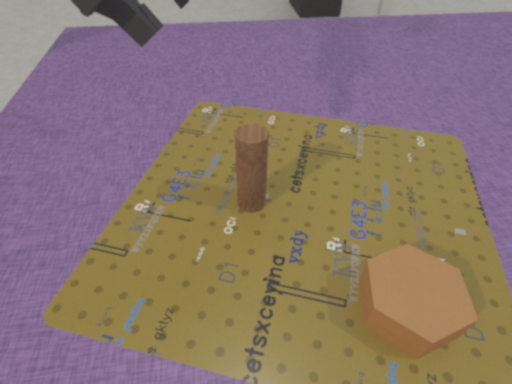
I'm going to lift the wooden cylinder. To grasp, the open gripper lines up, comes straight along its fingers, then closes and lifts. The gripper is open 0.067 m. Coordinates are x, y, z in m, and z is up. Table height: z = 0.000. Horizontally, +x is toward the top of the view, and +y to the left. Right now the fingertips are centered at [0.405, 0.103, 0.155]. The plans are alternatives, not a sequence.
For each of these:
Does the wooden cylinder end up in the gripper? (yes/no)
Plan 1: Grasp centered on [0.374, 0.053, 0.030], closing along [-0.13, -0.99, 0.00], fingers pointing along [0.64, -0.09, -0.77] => yes
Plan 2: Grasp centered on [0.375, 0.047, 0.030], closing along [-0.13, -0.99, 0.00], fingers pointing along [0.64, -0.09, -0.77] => yes
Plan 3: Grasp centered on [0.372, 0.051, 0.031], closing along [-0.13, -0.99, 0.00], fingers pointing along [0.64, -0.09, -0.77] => yes
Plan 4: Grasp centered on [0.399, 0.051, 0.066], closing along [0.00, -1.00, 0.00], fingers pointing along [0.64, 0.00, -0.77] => yes
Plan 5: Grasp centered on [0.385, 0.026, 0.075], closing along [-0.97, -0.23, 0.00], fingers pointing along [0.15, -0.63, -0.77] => no
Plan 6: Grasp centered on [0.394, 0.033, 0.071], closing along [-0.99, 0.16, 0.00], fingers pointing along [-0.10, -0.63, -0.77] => yes
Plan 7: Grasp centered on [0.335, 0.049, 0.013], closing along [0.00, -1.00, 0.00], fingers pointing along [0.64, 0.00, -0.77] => no
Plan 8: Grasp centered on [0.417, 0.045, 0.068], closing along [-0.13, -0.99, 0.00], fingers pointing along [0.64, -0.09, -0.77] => no
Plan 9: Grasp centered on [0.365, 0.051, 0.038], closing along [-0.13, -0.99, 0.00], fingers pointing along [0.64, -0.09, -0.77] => no
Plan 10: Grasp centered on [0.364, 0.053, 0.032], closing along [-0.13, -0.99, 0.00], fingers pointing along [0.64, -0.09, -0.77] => no
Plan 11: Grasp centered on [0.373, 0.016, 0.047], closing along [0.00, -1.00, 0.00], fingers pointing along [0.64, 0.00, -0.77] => no
